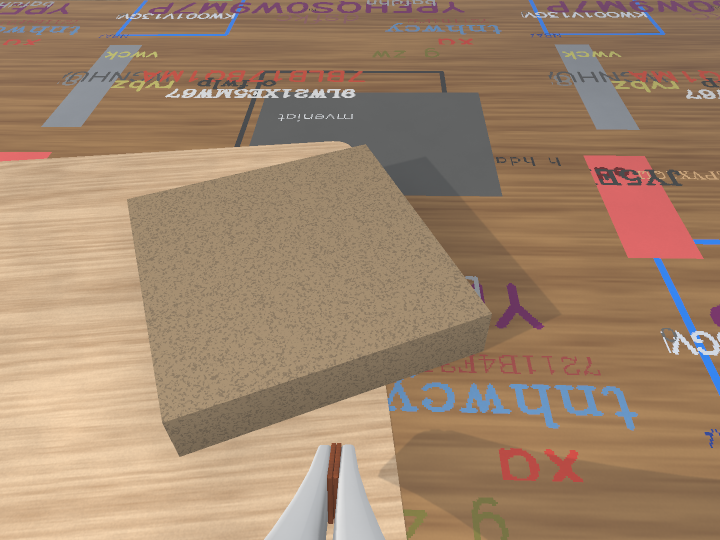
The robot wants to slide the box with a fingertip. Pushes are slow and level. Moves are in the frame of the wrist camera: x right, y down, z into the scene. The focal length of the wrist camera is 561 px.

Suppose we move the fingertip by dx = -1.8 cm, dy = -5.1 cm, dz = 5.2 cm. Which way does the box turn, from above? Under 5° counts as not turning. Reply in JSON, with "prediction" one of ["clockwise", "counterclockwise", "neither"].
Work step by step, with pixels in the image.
The push goes from [337, 463] to [298, 294].
In the image, it goes mostly up.
The center of mass is at [291, 269]. Projected to the push's height, it's at [290, 260].
The push's line passes through the center of mass.
Pushing up, through the center of mass, slides it with almost no turn.
Answer: {"prediction": "neither"}

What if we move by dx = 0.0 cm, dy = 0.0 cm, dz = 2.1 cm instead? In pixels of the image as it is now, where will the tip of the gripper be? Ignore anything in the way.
[339, 442]

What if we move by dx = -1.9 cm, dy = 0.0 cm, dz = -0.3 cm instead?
[274, 467]
